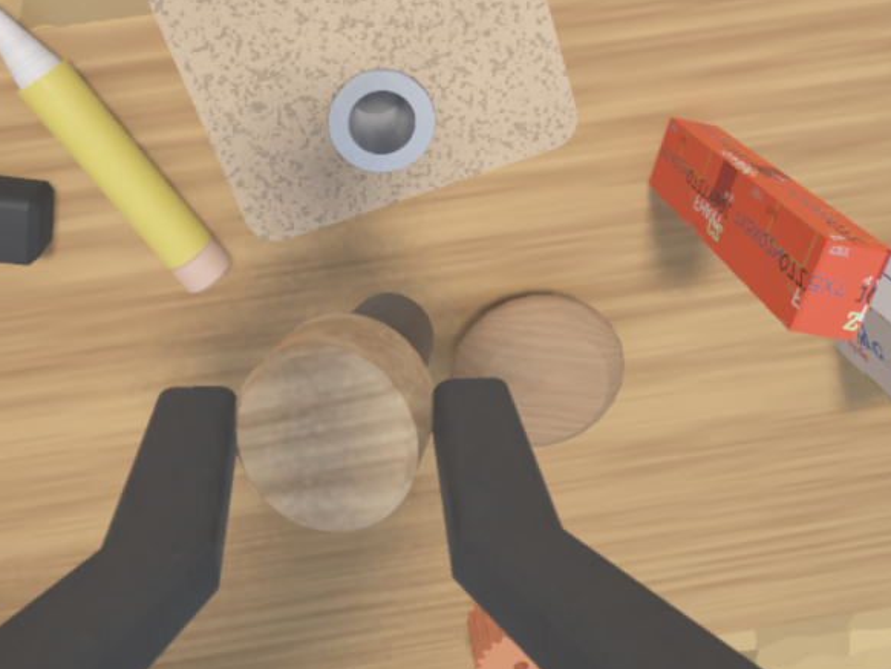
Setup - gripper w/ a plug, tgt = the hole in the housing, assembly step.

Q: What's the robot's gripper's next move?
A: Tilt the plug's back end 16° right and 15° to the far side, pivoting on its tip. Shift the plug 4.5 mm right and 7.5 mm to the near side. Then push it straight in.

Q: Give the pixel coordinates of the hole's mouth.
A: x=382, y=122

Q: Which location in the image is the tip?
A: x=391, y=334

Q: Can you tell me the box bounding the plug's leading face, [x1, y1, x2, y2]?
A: [350, 292, 434, 376]

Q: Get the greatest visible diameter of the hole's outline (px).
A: 68

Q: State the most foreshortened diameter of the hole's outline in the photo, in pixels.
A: 64

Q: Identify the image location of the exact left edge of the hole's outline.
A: x=348, y=128

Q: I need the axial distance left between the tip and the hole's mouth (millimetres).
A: 84.9

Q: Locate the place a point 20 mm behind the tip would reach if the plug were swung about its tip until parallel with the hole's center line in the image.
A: x=401, y=416

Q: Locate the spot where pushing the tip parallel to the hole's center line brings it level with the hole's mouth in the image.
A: x=369, y=151
